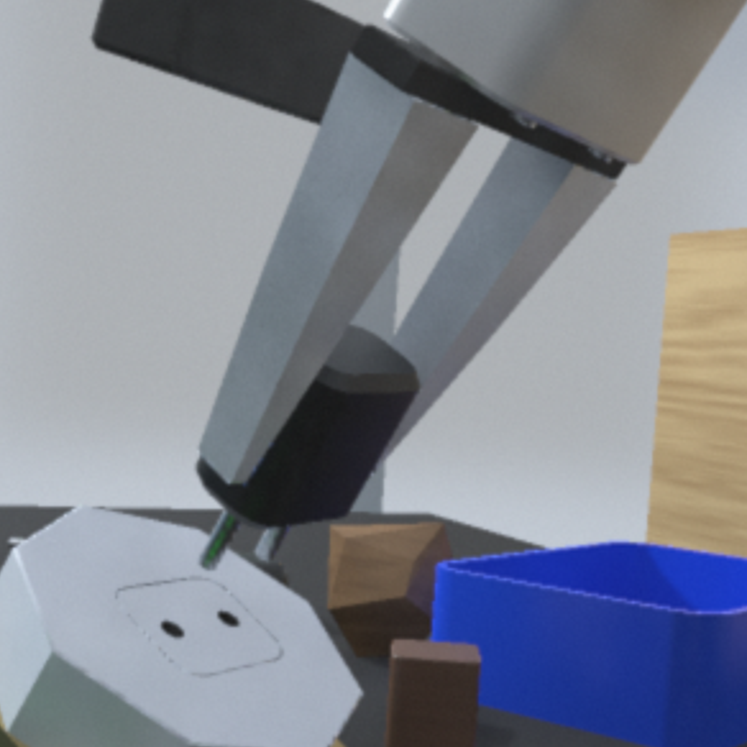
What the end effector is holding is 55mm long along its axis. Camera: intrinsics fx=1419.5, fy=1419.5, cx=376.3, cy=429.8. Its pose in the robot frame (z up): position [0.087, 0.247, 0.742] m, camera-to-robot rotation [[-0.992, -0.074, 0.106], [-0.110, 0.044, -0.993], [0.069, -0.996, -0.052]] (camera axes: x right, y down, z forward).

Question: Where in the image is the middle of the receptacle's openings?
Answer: [201, 624]

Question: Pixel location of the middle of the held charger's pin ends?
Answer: [235, 561]

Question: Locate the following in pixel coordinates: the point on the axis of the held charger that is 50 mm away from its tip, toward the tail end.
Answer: [340, 368]

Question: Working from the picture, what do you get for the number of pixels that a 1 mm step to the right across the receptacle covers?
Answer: 4.6

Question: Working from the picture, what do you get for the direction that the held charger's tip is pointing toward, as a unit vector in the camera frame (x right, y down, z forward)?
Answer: [-0.46, 0.81, 0.35]

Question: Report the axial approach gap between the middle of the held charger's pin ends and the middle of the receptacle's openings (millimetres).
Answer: 17.9 mm

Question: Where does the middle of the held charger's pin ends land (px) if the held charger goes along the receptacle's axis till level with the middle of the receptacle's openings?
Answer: [197, 624]

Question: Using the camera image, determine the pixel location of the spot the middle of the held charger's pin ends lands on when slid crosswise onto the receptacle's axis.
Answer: [238, 560]

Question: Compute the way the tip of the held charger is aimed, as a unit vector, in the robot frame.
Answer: [0.44, -0.26, -0.86]

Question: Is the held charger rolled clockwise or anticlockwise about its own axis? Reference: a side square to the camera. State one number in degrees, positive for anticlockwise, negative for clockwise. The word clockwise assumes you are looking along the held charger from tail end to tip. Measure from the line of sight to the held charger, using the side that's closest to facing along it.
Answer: -31

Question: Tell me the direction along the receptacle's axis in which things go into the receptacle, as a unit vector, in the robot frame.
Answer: [0.46, -0.23, -0.85]

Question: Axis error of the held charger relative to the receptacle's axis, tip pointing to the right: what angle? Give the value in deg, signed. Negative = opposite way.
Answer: 2

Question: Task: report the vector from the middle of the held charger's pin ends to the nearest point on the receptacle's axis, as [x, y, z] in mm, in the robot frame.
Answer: [-0.6, -1.1, 0.0]
